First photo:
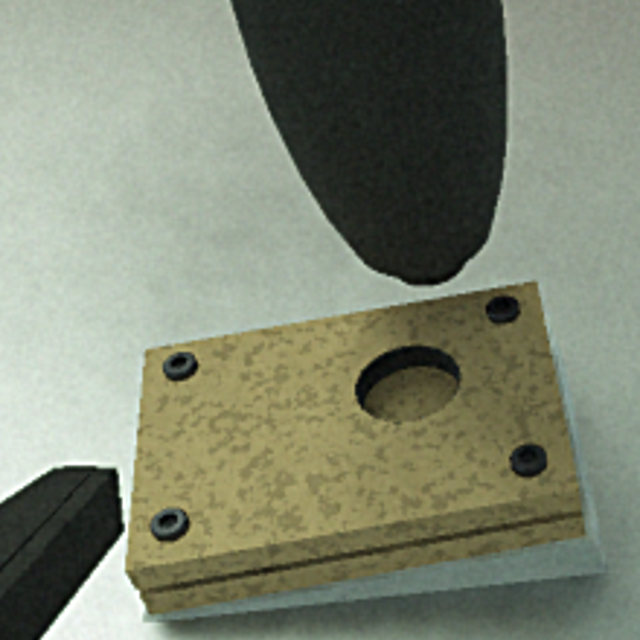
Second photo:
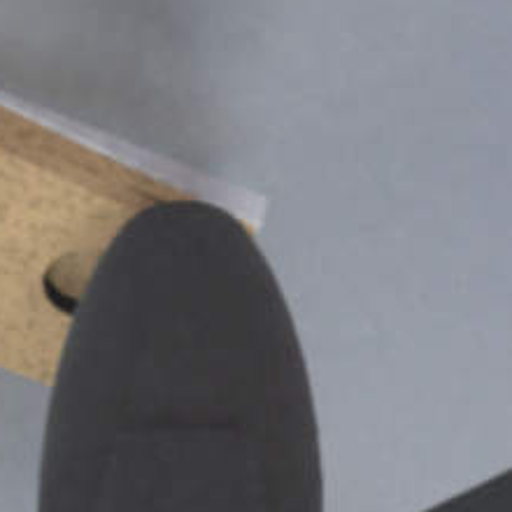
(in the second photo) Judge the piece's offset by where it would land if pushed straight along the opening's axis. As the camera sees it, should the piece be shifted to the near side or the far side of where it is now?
the far side
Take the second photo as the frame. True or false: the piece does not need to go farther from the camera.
False
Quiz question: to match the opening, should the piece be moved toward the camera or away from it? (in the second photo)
Away from it
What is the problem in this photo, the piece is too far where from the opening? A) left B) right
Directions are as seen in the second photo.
B
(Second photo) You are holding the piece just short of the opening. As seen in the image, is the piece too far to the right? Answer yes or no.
Yes
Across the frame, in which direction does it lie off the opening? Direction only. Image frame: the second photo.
right
